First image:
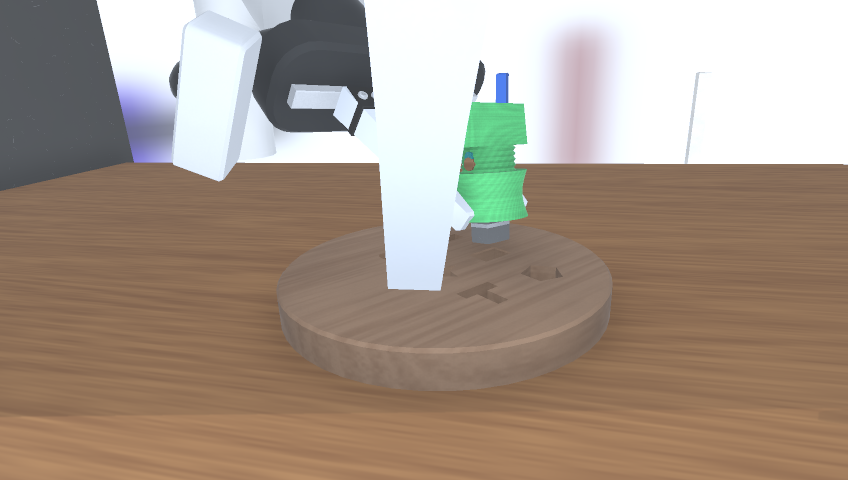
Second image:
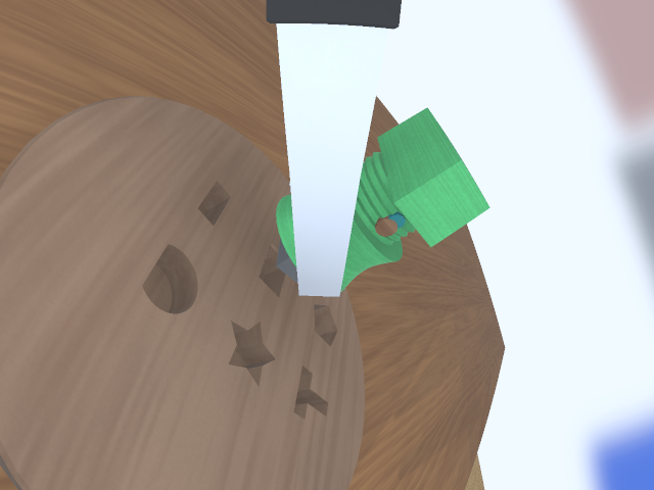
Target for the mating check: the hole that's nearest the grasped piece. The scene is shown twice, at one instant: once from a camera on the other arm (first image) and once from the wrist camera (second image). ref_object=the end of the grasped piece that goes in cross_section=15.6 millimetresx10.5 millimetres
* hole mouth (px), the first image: (490, 253)
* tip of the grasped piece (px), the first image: (490, 240)
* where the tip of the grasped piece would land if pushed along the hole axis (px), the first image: (490, 252)
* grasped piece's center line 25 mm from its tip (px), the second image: (347, 221)
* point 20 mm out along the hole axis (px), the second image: (325, 251)
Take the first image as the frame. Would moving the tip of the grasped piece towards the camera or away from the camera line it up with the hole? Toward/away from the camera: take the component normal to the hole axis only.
towards
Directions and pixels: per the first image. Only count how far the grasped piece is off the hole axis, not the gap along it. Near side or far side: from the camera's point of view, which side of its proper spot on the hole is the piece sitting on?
Far side
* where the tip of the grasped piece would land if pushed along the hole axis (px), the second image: (274, 264)
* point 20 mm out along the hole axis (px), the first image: (490, 214)
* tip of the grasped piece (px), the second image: (288, 259)
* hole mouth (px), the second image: (276, 270)
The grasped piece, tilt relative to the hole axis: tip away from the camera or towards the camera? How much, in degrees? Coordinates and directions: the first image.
9° towards
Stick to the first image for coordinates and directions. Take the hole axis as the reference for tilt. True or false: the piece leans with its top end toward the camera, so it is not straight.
False
